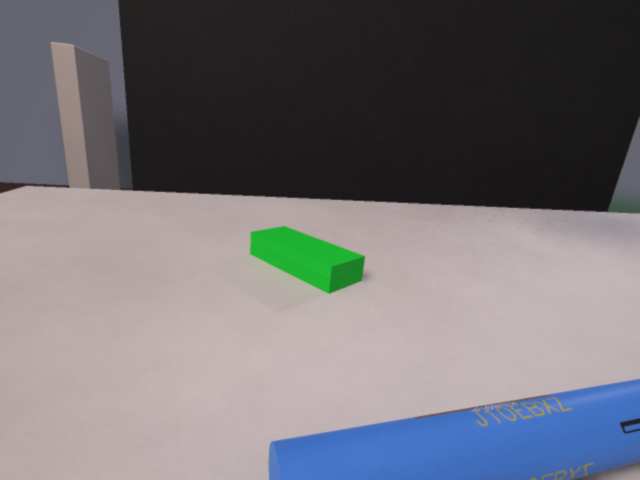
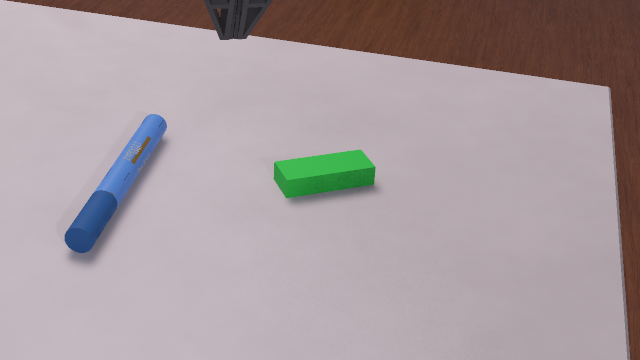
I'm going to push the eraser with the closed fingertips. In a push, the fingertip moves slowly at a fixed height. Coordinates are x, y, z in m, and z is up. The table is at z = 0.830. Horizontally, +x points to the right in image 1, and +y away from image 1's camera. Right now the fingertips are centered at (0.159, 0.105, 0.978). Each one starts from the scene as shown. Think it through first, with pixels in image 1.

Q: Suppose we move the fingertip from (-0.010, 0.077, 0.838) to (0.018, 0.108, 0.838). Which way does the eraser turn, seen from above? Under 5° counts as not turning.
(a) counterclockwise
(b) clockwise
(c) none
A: Center of mass: (303, 255)
Path: (223, 261) to (291, 244)
Looking along the push, its line passes 0.012 m left of the center of mass.
Pushing on the left turns it clockwise.
Answer: b

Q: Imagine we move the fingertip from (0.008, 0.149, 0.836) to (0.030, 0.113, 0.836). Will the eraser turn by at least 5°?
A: Center of mass: (303, 255)
Path: (279, 227) to (314, 248)
Looking along the push, its line passes 0.012 m left of the center of mass.
The fingertip meets that side 76° from head-on, so it slides along it, and the force ends up near the center of mass.
Answer: No

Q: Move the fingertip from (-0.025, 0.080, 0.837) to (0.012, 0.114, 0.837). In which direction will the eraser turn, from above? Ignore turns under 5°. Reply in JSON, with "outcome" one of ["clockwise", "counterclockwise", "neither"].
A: Center of mass: (303, 255)
Path: (192, 258) to (280, 241)
Looking along the push, its line passes 0.021 m left of the center of mass.
Pushing on the left turns it clockwise.
Answer: {"outcome": "clockwise"}

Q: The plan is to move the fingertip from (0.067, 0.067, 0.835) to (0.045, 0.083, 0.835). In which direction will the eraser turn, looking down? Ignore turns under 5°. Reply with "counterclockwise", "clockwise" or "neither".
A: Center of mass: (303, 255)
Path: (396, 292) to (343, 272)
The line of the push goes through the center of mass.
That leaves almost no lever to turn it.
Answer: neither
